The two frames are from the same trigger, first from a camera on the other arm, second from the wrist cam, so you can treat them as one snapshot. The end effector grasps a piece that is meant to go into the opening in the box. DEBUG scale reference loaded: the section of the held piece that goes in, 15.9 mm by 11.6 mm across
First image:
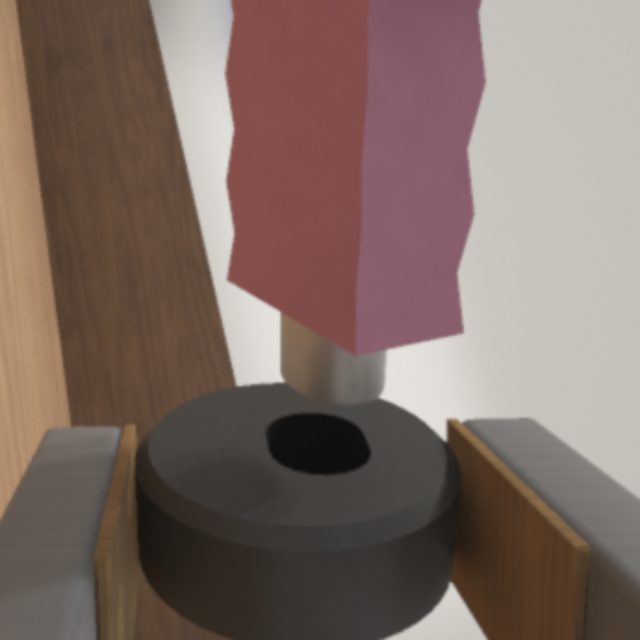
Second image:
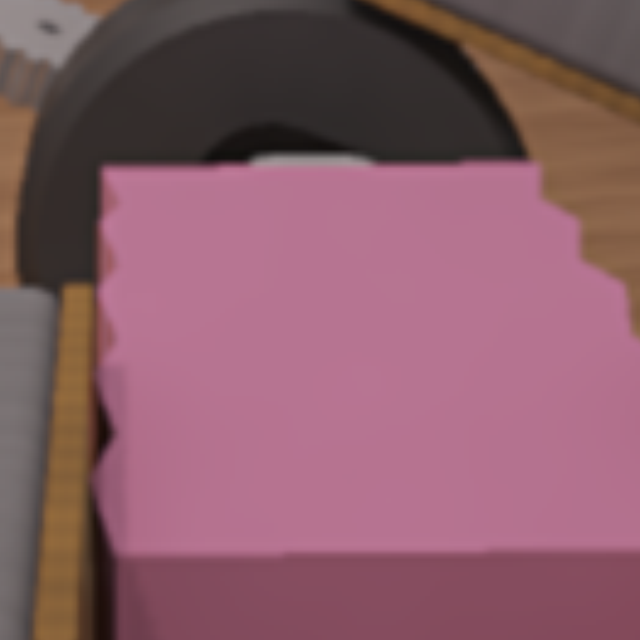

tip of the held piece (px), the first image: (330, 382)
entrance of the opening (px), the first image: (316, 441)
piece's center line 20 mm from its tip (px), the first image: (335, 239)
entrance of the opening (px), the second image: (294, 214)
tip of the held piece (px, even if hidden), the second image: (308, 225)
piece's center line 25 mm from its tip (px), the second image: (338, 329)
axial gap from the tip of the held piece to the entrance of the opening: 8.8 mm
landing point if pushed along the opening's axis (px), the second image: (300, 195)
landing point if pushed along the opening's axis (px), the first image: (328, 440)

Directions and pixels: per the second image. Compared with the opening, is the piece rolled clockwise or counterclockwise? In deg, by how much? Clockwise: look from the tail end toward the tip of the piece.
24° counterclockwise

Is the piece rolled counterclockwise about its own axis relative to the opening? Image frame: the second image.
yes

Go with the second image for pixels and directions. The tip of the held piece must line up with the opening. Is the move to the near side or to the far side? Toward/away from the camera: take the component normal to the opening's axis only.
far side

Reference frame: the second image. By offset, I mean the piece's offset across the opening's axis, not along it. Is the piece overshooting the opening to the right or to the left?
right

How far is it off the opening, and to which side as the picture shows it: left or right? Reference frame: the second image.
0.9 mm to the right

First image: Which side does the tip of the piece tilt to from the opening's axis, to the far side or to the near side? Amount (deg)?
0°
